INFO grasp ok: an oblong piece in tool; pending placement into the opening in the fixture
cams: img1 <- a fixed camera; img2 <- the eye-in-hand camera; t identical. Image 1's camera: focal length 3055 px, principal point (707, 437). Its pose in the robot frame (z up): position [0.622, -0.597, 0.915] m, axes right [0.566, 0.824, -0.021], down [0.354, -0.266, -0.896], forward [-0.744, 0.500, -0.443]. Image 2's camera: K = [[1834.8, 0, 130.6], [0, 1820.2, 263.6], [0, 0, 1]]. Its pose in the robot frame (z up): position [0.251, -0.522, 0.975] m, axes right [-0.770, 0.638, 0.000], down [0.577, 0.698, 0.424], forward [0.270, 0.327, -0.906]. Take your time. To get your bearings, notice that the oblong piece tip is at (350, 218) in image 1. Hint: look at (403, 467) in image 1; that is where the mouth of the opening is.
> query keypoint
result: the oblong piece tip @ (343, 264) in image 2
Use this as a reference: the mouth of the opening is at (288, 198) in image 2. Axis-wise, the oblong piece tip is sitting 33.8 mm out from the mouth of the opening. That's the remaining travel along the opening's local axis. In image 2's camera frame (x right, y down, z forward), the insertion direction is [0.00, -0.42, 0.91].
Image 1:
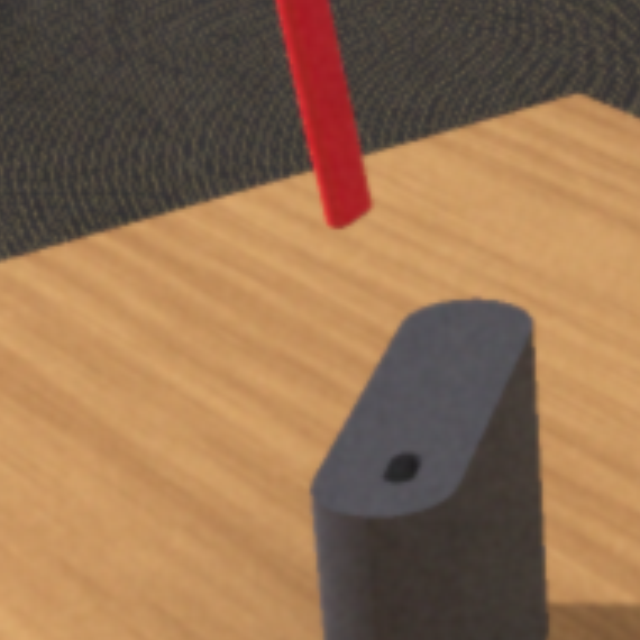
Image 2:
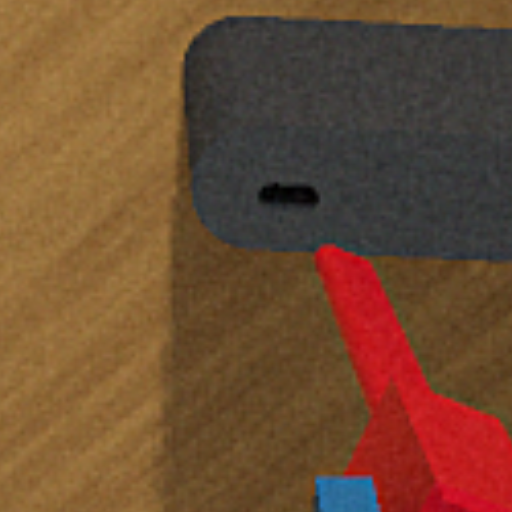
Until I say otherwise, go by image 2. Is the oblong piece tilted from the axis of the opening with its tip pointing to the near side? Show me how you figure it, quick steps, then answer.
If it were straight, the oblong piece would be seen about 26° from end-on
It's seen about 19° from end-on
Its rear end leans 26 - 19 = 7° to the near side, so its tip points to the far side
=> No

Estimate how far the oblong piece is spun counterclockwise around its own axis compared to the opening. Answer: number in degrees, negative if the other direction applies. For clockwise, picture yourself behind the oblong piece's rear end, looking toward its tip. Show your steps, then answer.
Across its tip, its midline runs from (338, 272) to (347, 255)
Matched to the opening, that would run from (342, 273) to (343, 254)
So it's rolled about 20° clockwise
=> -20

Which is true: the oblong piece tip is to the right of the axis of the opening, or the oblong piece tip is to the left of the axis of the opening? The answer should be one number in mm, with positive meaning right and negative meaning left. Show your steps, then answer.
Tip at (343, 264), opening at (288, 198)
Gap along the axis ≈ 33.8 mm
Pushed straight in, it lands at (318, 164)
Its miss has a component of 36.4 px right
Scale that way ≈ 7.04 px/mm
Offset = 36.4 / 7.04 = 5.2 mm
=> 5.2

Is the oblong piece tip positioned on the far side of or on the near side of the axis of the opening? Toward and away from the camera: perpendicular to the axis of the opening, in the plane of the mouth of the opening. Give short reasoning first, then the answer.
Image 2: tip at (343, 264), opening at (288, 198)
Image 1: tip at (350, 218), opening at (403, 467)
Let g be the gap along the axis, d the offset away from image 2's camera, and s the offset to the right in image 2
s ≈ 5.2 mm
In image 2 it looks 9.5 mm out along the axis: 0.4 g + 0.92 d - 0.02 s = 9.5
In image 1 it looks 32.5 mm out along the axis: 0.89 g + 0.01 d + 0.45 s = 32.5
Solving: g = 33.9 mm, d = -4.3 mm
=> Near side

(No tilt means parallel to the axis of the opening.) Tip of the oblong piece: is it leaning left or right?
Left.

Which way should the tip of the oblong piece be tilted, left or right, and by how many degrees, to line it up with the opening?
Right, 3 degrees
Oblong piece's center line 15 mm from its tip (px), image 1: (326, 109)
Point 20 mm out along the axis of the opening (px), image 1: (393, 330)
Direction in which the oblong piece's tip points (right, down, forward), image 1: [0.15, 0.90, 0.41]
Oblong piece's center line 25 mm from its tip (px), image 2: (370, 329)
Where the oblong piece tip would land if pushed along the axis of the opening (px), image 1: (368, 453)

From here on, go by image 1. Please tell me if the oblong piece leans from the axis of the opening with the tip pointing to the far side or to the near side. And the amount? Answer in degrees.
2° to the near side
